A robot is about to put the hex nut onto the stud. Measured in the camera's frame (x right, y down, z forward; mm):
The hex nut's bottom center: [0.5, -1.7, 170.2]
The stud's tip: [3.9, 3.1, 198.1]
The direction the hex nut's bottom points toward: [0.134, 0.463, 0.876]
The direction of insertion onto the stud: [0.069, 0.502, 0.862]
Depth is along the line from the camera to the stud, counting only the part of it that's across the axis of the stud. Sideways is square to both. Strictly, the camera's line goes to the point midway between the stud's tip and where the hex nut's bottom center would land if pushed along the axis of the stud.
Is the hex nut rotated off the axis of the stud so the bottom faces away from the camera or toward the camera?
away
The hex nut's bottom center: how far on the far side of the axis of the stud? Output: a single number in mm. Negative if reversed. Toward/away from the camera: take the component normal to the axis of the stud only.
-9.7
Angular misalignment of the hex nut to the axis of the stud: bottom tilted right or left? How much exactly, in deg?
4 degrees right
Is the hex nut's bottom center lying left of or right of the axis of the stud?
left
